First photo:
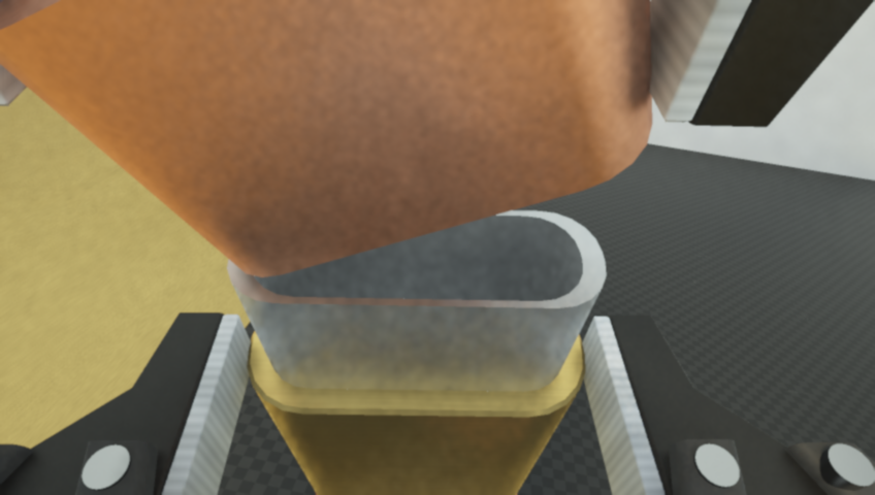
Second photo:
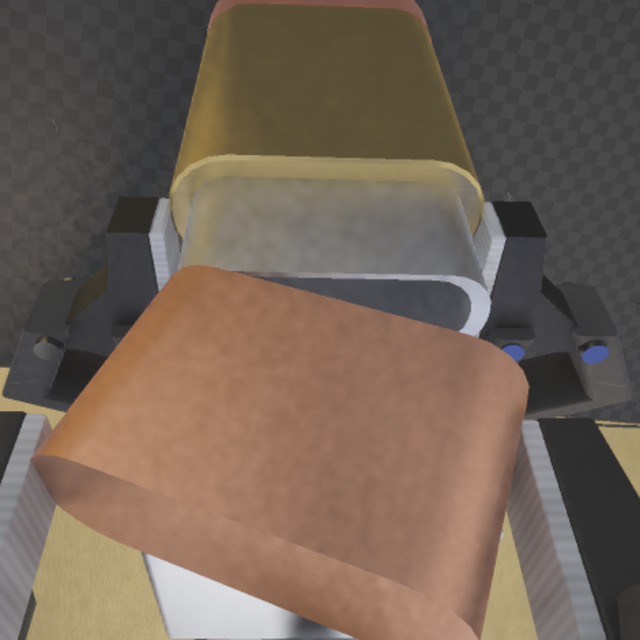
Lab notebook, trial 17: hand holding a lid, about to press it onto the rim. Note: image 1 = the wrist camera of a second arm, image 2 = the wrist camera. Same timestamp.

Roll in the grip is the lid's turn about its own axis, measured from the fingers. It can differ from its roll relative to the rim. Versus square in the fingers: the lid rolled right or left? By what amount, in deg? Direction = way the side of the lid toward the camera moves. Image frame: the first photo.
right, 3°
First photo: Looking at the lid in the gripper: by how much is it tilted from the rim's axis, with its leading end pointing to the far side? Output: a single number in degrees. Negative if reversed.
2
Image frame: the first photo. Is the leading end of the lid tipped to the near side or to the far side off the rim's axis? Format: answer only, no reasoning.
far side
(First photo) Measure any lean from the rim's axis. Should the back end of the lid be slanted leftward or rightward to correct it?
It should be slanted rightward.
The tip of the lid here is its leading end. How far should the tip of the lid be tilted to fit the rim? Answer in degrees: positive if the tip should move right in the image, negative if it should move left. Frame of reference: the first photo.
-22°
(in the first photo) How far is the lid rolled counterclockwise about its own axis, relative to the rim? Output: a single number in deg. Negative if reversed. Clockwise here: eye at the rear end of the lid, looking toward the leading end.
3
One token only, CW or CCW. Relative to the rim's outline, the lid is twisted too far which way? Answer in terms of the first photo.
CCW
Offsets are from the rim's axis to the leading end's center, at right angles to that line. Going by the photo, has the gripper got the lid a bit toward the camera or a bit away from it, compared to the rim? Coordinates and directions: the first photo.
A bit away from the camera, 3 mm.
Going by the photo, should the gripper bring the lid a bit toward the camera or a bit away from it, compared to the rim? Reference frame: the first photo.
A bit toward the camera, 3 mm.
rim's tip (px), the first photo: [418, 253]
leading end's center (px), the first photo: [418, 174]
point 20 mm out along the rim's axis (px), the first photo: [419, 107]
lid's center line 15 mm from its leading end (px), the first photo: [353, 54]
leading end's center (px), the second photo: [335, 347]
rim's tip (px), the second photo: [331, 312]
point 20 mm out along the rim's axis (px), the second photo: [337, 434]
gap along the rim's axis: 9 mm
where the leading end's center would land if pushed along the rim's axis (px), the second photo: [332, 295]
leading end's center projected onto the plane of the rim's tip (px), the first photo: [418, 232]
